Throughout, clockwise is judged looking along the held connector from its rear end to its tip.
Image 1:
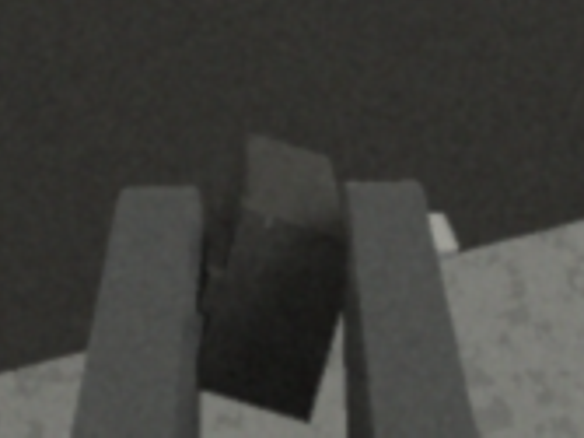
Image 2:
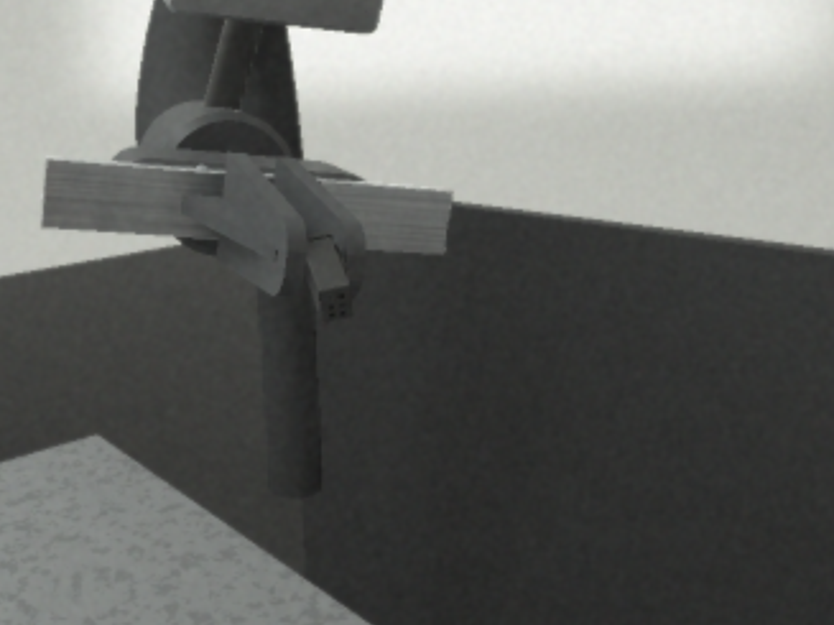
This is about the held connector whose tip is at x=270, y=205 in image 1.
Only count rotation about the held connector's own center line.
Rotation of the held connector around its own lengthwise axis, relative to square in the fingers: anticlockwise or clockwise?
Clockwise
